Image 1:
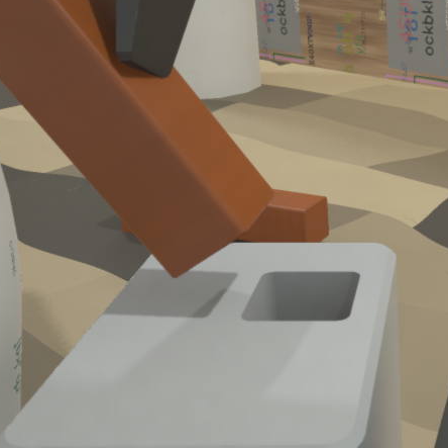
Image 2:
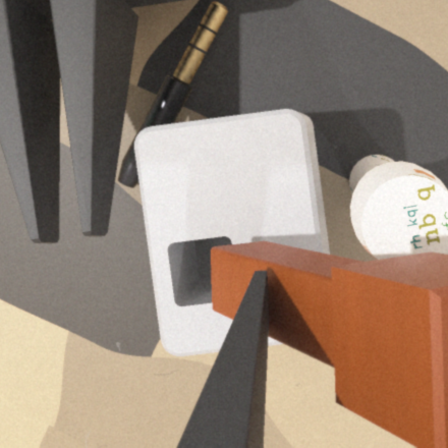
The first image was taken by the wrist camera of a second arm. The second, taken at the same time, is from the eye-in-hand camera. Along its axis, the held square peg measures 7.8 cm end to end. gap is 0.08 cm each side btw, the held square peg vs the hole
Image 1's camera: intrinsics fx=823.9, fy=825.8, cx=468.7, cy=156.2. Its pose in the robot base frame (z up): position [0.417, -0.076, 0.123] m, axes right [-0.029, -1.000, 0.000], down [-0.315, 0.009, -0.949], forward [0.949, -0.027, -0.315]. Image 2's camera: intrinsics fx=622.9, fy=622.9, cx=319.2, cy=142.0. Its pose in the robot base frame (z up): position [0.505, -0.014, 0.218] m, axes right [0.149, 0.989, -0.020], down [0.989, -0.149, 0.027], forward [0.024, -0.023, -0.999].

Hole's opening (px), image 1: (303, 294)
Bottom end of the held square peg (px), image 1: (227, 235)
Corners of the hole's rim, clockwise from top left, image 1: (263, 271), (361, 271), (348, 320), (238, 321)
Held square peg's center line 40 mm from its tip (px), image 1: (51, 24)
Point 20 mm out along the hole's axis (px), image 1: (295, 178)
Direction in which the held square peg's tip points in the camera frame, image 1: [0.57, 0.79, 0.25]
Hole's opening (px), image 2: (202, 271)
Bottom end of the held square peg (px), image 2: (240, 275)
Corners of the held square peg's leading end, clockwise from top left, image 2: (209, 246), (267, 240), (268, 301), (211, 312)
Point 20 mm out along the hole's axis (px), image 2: (184, 292)
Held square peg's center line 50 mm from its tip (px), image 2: (367, 316)
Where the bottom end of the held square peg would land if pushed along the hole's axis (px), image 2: (246, 265)
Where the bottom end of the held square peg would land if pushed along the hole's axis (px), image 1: (233, 295)

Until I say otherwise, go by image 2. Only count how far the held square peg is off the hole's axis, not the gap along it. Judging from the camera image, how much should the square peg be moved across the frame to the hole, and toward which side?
11.2 mm toward the left

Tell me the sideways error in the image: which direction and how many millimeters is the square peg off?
Right, 11.2 mm

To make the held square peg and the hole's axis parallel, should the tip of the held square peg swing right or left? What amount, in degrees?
Right, 34 degrees

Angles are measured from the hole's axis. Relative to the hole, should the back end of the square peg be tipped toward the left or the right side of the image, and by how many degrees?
Toward the left side, 34 degrees

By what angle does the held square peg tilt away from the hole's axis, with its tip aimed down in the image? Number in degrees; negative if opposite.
3

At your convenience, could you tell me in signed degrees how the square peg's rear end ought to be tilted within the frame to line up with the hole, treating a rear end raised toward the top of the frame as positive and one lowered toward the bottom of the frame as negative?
-3°

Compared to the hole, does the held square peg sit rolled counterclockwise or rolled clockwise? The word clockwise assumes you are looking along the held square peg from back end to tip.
Clockwise

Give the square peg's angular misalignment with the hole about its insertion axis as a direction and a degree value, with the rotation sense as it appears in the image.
clockwise 6 deg

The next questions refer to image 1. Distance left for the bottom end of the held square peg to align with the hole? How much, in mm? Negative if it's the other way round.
-11.0

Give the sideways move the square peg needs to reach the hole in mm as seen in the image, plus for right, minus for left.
+11.0 mm
